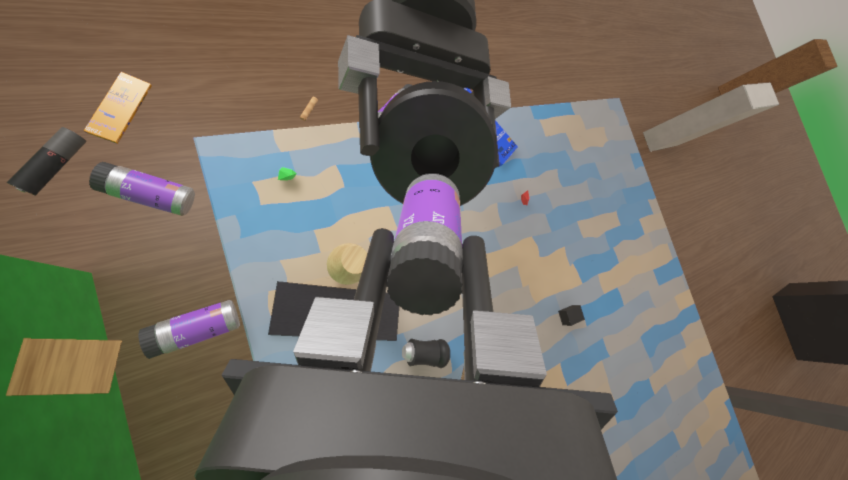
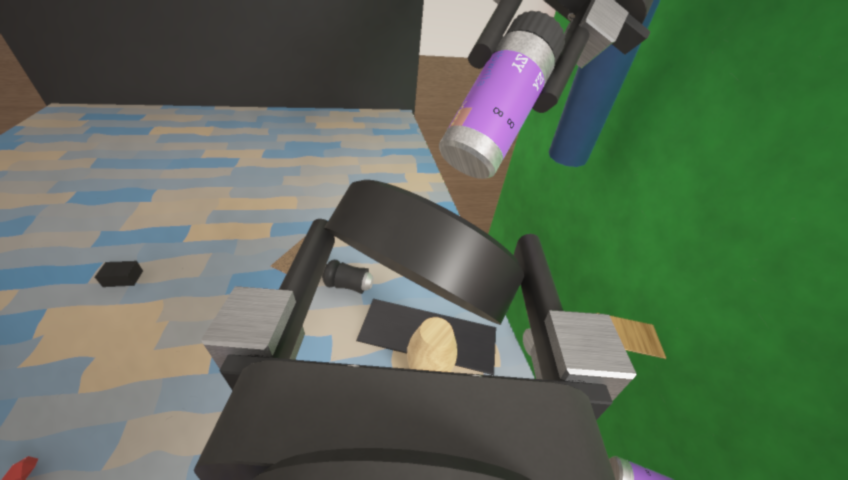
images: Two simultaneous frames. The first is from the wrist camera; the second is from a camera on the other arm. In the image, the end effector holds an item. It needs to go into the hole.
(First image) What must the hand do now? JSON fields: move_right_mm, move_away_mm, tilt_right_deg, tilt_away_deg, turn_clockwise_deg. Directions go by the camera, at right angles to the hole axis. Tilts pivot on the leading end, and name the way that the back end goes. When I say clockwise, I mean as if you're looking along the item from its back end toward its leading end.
{"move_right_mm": -0.2, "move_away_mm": -8.5, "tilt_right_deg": 1, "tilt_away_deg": 3, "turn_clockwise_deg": 0}
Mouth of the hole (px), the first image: [435, 158]
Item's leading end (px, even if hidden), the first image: [432, 197]
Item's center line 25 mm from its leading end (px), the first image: [430, 218]
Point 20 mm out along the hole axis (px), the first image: [434, 171]
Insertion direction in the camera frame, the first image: [0.07, -0.59, 0.81]
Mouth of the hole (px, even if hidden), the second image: [432, 228]
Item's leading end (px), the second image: [464, 163]
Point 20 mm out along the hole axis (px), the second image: [452, 192]
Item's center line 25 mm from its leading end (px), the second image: [487, 122]
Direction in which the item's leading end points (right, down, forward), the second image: [-0.49, 0.86, -0.11]
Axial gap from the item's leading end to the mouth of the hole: 3.9 cm
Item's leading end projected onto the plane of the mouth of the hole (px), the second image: [427, 229]
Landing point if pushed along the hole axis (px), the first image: [434, 170]

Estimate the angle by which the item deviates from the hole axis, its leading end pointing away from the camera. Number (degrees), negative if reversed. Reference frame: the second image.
2.4

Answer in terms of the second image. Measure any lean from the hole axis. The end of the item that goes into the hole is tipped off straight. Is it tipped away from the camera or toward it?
away
